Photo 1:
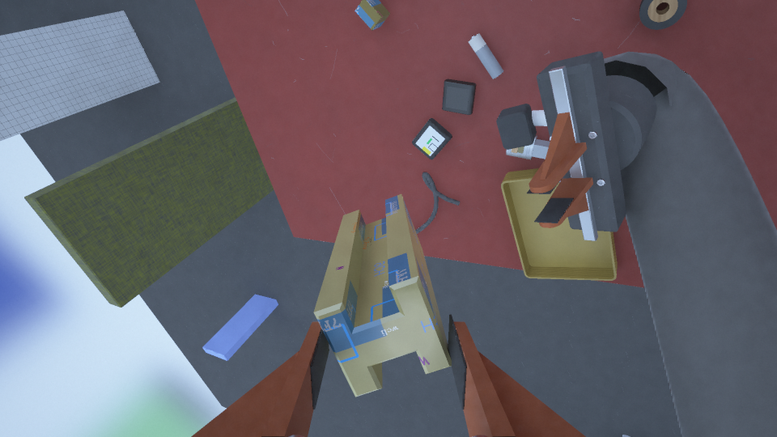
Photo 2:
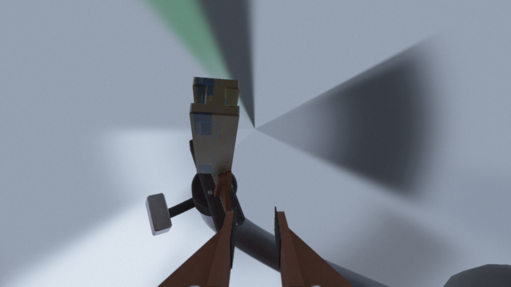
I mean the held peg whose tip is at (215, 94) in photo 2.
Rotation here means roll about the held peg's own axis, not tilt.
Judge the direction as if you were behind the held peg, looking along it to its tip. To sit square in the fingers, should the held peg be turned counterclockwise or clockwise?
Clockwise
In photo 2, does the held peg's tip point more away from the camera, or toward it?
Toward
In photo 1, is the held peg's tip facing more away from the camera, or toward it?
Away
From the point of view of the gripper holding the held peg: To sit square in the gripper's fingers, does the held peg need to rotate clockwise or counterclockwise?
Clockwise
